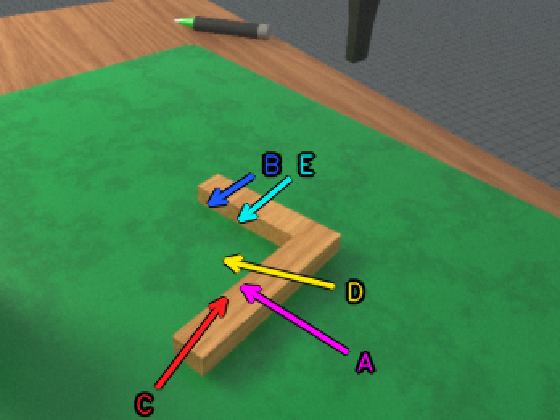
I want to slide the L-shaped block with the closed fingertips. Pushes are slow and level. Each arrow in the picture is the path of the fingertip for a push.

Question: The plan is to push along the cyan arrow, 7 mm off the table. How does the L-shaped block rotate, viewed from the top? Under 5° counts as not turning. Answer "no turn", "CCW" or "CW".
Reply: CCW
